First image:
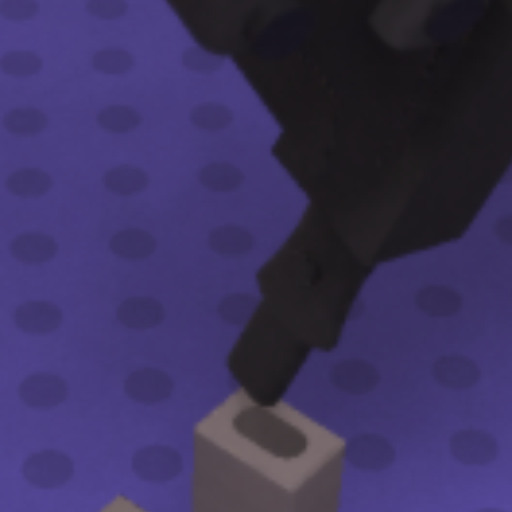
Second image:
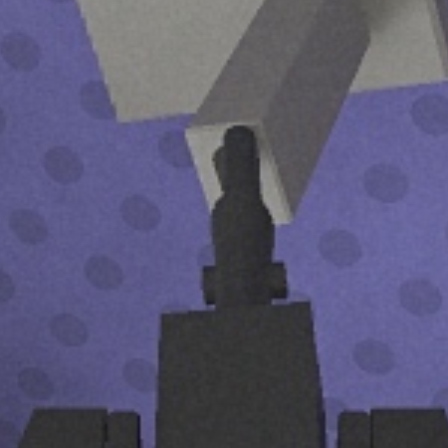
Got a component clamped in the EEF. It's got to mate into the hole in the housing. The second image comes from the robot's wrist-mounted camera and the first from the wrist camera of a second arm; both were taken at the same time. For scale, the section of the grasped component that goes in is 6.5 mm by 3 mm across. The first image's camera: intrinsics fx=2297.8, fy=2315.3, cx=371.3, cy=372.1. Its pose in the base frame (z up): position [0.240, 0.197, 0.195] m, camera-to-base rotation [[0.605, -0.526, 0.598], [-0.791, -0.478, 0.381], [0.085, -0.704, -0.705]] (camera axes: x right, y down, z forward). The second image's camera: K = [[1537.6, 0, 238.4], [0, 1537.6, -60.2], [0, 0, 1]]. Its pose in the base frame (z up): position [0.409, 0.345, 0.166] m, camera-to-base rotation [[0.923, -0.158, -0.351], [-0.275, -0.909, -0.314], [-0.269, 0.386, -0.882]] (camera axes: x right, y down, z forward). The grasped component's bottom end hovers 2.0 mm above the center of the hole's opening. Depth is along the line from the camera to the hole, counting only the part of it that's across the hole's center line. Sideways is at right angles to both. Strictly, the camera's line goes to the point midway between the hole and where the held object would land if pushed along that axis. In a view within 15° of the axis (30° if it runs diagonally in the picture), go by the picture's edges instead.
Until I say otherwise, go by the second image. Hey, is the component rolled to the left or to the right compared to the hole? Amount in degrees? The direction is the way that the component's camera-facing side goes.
right, 11°

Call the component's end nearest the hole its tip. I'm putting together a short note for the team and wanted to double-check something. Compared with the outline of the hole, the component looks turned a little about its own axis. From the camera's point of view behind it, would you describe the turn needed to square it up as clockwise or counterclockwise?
Counterclockwise

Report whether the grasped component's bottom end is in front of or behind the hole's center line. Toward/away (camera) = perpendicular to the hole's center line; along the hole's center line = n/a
in front

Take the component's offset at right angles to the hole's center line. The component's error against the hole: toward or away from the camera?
Toward

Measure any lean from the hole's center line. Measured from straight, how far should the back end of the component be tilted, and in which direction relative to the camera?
5°, toward the camera

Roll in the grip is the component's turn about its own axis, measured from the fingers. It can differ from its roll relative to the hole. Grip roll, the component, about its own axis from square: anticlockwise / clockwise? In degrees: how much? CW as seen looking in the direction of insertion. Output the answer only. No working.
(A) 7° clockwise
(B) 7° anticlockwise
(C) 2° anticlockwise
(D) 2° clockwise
B

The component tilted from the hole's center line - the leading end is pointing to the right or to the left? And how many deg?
left, 20°

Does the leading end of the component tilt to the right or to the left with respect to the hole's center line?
left
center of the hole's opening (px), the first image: (270, 432)
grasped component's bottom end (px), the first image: (252, 380)
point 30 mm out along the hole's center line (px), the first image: (291, 171)
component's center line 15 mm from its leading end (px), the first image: (321, 269)
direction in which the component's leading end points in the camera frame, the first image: [-0.42, 0.63, 0.65]
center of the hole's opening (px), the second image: (237, 178)
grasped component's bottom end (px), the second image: (241, 149)
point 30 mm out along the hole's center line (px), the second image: (132, 381)
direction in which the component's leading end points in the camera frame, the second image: [-0.01, -0.59, 0.81]
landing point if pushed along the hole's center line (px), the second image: (247, 138)
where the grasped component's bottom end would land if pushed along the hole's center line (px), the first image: (251, 396)

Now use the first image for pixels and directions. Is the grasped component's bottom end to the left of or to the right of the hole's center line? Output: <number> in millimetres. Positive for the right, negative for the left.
-2.0

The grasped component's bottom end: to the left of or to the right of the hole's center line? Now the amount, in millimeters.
left, 2.0 mm
